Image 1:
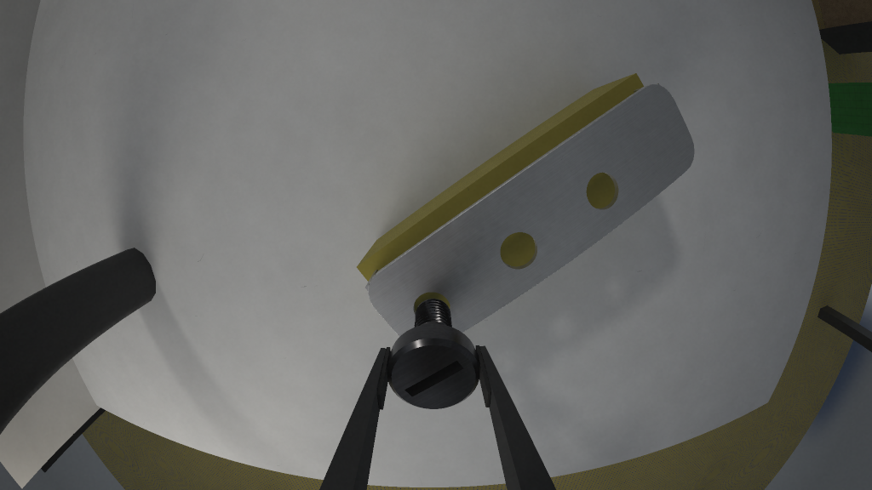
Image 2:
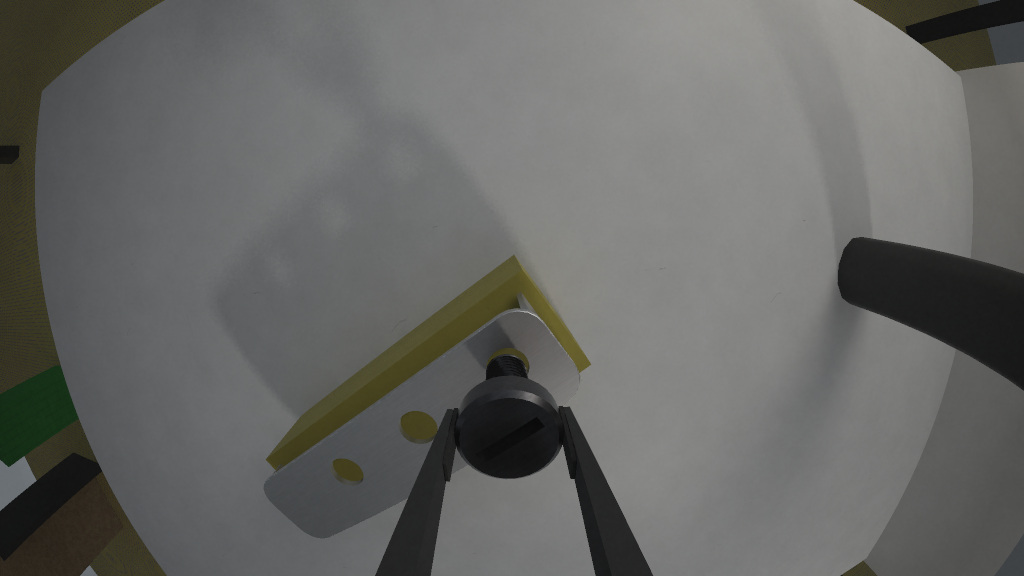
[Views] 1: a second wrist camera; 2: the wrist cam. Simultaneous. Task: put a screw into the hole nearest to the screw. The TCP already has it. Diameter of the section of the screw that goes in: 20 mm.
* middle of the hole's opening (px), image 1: [431, 308]
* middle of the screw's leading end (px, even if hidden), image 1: [433, 313]
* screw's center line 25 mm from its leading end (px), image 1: [433, 336]
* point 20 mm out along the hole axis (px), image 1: [430, 325]
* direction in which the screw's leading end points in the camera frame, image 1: [-0.01, -0.27, 0.96]
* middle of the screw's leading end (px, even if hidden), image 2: [506, 372]
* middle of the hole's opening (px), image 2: [507, 368]
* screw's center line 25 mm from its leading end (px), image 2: [507, 396]
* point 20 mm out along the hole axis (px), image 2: [510, 385]
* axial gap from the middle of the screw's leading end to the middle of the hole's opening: 5.5 mm
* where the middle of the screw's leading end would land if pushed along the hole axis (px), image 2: [506, 367]
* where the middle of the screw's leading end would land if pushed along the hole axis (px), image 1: [433, 309]

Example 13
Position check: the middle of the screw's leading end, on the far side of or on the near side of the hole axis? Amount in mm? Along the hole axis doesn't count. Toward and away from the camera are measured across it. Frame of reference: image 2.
0.4 mm to the near side

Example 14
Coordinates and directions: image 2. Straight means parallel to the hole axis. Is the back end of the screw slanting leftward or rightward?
It slants leftward.

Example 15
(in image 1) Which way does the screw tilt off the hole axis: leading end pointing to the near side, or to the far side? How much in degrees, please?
0 degrees

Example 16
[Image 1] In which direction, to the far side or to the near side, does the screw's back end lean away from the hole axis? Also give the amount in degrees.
0 degrees
